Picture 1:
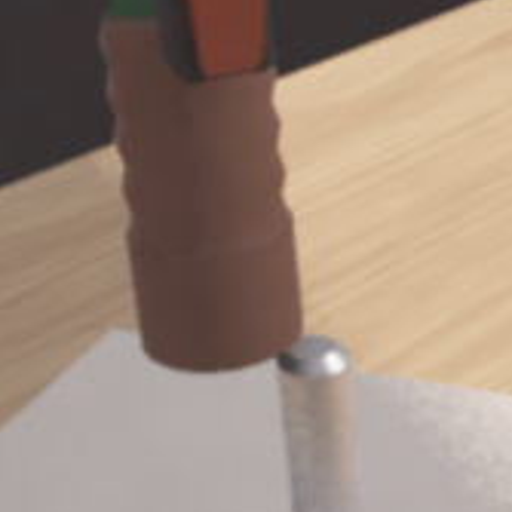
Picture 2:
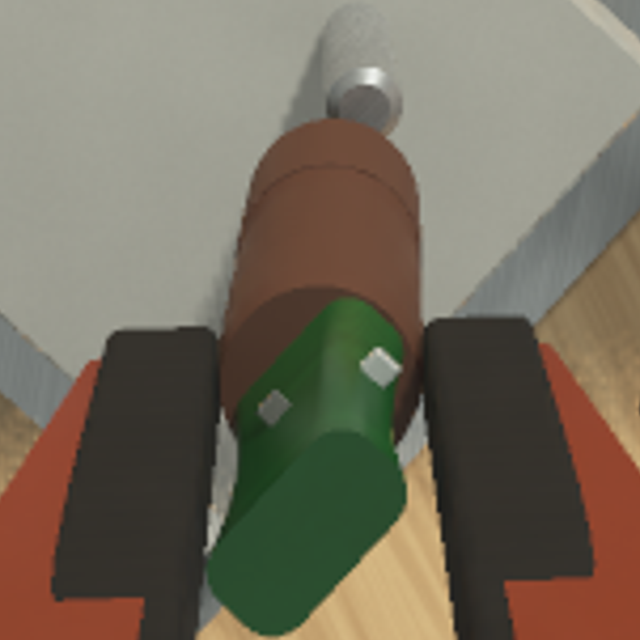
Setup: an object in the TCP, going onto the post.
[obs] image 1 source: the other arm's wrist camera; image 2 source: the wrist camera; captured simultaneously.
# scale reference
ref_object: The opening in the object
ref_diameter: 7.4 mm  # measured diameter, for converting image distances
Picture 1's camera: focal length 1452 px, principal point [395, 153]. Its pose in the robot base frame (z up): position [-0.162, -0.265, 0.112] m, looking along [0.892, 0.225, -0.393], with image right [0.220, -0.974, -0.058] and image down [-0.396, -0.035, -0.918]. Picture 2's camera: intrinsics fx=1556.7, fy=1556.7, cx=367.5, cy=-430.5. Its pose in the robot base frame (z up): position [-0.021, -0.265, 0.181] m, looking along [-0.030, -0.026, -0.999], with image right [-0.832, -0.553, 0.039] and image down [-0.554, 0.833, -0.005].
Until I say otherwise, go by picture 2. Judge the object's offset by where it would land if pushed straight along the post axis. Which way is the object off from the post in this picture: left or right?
left
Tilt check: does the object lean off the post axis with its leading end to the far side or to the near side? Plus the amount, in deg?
far side, 1 deg
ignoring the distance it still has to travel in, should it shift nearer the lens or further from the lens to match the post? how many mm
nearer the lens, 7.3 mm
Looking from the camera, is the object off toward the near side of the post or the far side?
Far side
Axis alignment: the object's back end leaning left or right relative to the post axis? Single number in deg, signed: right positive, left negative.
-3
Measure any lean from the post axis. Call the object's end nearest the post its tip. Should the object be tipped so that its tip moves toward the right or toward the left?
Its tip should move toward the left.
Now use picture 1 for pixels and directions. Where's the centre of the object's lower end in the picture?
[223, 335]
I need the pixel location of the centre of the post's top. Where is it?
[312, 346]
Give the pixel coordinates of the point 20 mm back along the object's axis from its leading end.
[198, 129]
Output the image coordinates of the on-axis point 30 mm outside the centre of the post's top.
[283, 37]
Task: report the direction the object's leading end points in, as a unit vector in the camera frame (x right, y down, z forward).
[0.07, 0.93, 0.35]
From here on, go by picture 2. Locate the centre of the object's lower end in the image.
[333, 203]
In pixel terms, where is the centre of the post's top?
[364, 109]
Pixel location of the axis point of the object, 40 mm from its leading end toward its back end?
[312, 461]
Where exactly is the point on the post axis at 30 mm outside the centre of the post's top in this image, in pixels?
[380, 258]
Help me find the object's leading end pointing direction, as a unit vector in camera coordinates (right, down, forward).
[0.01, 0.01, 1.00]
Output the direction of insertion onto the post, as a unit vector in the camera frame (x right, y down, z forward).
[-0.04, 0.01, 1.00]
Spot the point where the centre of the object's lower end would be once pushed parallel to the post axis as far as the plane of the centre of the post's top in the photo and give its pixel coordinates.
[333, 195]
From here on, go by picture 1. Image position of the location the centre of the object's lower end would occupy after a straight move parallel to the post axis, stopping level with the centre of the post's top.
[225, 351]
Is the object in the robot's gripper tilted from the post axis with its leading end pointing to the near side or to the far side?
near side
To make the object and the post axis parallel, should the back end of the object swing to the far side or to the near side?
near side
